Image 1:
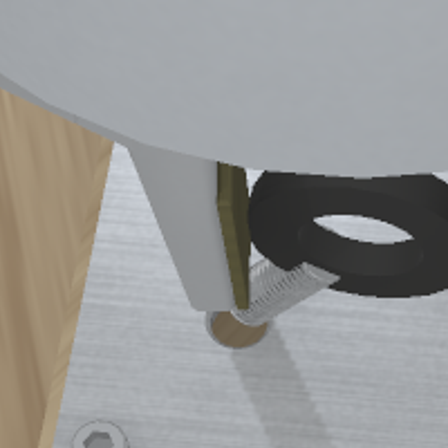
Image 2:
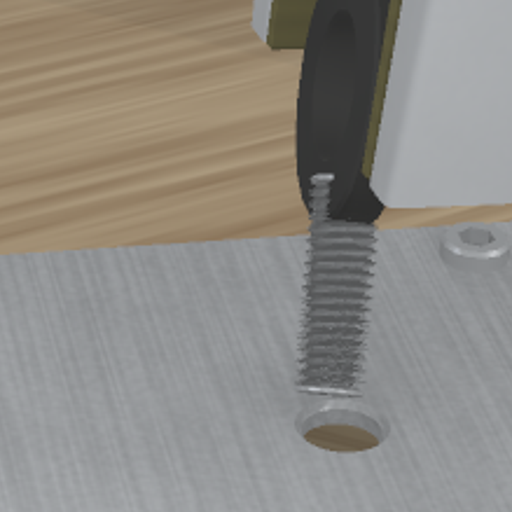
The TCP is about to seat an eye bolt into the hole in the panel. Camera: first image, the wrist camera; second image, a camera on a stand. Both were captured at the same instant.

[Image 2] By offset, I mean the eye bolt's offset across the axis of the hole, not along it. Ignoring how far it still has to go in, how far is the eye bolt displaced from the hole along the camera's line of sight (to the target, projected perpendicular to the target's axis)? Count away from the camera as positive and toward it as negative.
+0.8 mm
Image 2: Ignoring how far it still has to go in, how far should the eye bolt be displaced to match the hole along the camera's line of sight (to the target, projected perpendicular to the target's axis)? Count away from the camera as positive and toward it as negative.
-0.8 mm
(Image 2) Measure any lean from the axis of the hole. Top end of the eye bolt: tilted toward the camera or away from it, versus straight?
Away
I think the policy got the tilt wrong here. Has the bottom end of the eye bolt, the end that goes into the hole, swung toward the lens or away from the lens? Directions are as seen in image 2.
toward
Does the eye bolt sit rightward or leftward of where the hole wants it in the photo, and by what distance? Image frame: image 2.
Leftward, 1.3 mm
